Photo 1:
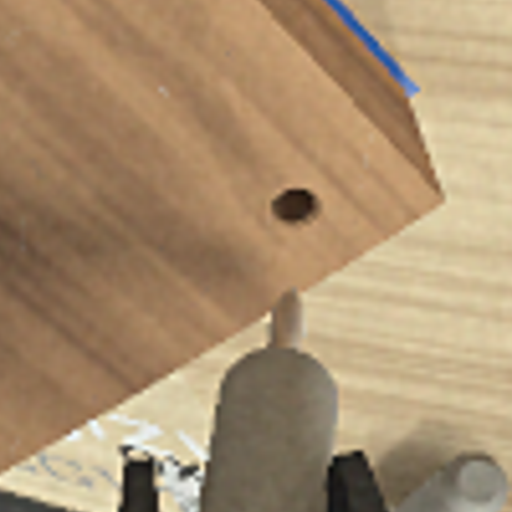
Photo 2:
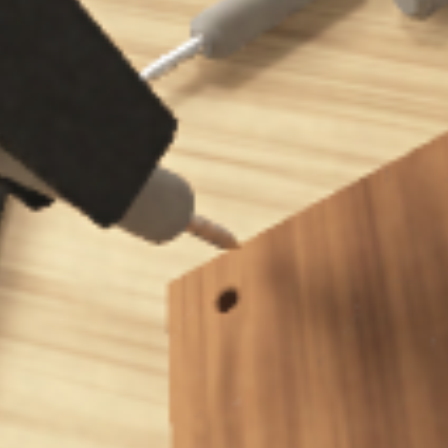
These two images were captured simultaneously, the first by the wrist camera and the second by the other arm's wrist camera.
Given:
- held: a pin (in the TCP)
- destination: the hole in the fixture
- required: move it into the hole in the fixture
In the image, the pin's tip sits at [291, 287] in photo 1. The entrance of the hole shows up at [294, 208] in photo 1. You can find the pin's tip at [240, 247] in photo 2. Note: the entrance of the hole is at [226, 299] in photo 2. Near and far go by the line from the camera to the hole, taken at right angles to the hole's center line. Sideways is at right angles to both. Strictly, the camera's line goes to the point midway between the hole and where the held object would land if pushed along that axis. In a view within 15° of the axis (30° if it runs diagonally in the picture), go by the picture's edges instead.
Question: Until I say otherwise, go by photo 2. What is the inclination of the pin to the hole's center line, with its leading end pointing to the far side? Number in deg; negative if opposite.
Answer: 18
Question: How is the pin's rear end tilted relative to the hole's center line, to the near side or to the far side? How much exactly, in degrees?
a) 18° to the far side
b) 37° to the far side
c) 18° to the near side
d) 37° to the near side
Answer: c
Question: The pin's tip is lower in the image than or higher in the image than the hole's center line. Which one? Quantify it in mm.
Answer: 7.5 mm higher
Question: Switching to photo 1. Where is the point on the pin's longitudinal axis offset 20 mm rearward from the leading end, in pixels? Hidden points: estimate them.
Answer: [279, 392]
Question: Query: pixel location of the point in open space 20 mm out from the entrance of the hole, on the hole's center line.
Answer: [331, 354]
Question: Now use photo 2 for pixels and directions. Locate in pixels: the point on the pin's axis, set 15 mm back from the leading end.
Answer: [187, 220]
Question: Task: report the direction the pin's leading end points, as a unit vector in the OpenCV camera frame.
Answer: [0.56, 0.31, 0.77]
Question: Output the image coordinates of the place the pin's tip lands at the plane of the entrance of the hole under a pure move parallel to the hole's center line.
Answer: [250, 257]
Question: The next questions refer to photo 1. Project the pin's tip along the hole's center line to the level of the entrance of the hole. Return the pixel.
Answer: [286, 268]
